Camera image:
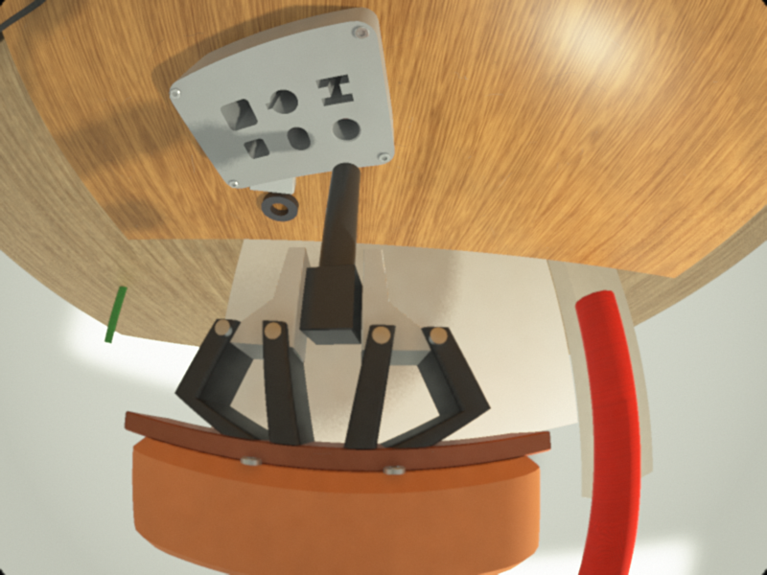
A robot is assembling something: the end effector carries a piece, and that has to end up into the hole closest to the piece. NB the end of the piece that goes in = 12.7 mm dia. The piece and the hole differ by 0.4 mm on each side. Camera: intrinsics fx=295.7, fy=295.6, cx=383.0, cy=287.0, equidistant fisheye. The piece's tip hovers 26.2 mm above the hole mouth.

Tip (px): (346, 173)
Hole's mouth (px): (345, 130)
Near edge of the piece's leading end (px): (347, 162)
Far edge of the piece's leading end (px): (344, 183)
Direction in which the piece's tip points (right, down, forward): [0.00, -0.90, 0.45]
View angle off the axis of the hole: 34 degrees
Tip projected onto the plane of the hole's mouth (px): (350, 139)
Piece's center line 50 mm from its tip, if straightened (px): (336, 273)
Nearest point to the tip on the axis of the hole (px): (340, 163)
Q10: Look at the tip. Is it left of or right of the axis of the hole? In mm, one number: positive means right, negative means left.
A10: 2.9
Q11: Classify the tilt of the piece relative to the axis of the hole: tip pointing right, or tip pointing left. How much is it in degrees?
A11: 0 degrees
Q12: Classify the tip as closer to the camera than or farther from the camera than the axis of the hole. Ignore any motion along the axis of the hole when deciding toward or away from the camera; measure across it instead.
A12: Farther
